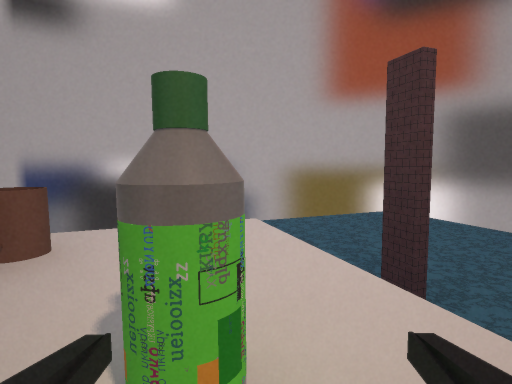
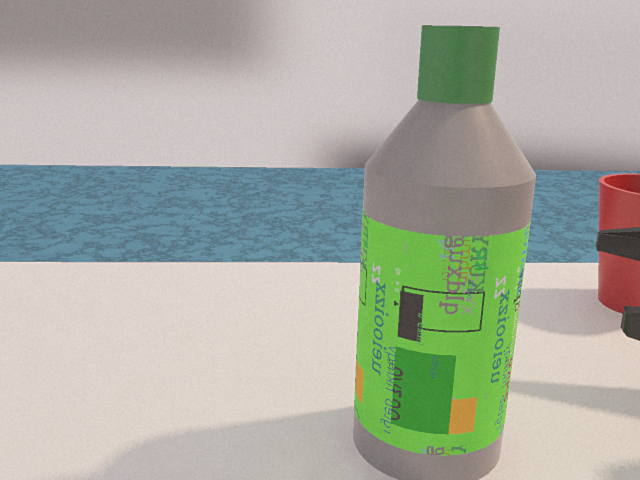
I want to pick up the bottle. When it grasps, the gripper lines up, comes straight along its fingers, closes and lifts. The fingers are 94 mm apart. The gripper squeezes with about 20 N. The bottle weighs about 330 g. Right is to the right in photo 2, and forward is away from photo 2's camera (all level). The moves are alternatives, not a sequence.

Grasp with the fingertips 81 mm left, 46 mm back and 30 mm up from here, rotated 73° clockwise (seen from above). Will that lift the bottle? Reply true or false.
false

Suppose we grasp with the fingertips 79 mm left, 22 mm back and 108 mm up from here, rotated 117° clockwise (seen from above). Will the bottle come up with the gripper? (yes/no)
no

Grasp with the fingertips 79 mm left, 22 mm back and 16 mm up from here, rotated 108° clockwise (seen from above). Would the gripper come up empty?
No.

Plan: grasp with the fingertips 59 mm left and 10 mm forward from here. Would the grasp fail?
Yes

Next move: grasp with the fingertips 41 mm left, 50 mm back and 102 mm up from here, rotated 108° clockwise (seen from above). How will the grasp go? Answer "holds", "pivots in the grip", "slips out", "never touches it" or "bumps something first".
bumps something first

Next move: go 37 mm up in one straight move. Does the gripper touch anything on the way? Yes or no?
No

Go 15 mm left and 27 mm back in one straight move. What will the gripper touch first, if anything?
Nothing

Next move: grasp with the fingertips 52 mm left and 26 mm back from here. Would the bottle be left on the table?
Yes.
